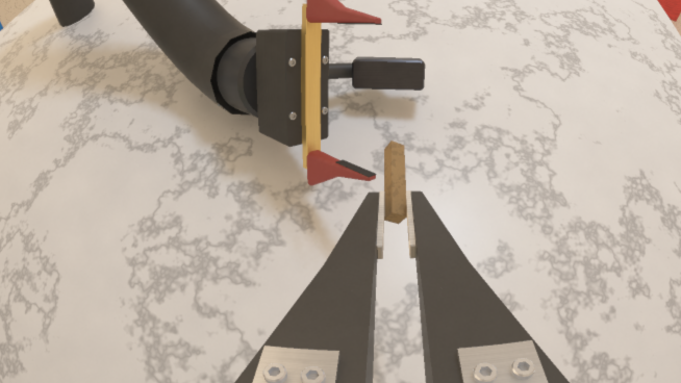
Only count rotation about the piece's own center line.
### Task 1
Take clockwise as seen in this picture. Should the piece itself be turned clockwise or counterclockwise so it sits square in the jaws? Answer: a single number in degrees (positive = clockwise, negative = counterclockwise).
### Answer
-30
